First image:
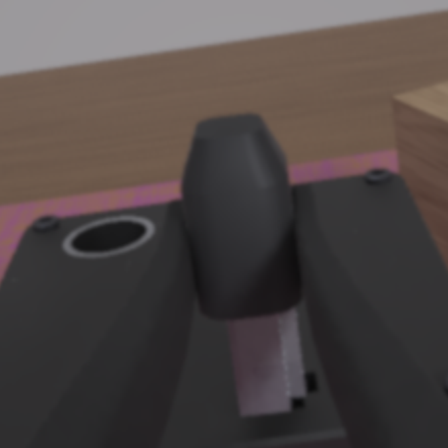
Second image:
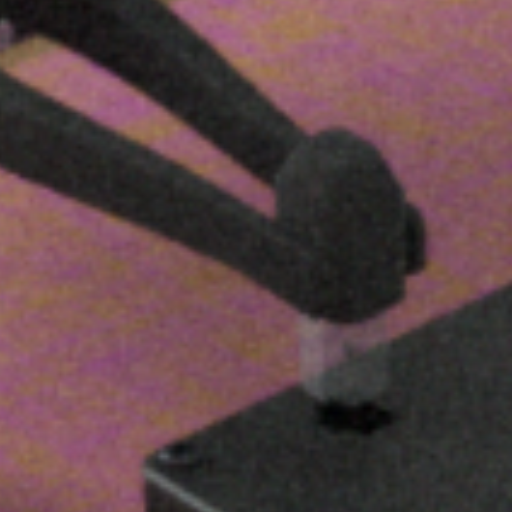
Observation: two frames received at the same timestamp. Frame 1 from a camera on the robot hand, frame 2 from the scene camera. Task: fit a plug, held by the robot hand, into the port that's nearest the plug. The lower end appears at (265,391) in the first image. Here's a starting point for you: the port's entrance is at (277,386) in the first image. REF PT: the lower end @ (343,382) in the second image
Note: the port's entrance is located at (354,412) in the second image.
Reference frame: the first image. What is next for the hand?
Swing the plug's tail end 3.2 deg closer to the camera, pivoting on its lower end. Move the plug 1.9 mm right and 4.3 mm farther from the camera. Then push it straight in.

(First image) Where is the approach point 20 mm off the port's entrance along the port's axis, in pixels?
(258,260)

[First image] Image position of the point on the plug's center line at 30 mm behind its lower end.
(236,186)

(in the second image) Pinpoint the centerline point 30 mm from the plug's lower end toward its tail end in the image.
(339,199)

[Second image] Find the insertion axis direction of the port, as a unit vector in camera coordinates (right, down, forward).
[0.08, 0.83, 0.55]

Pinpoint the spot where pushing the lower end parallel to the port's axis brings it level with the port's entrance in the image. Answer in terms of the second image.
(344,396)

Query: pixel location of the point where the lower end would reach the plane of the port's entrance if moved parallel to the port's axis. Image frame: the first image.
(267,405)

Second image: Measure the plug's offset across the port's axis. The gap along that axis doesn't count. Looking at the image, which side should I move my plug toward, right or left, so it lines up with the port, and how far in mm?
Right, 1.4 mm

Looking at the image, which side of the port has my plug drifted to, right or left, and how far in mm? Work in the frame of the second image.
Left, 1.4 mm
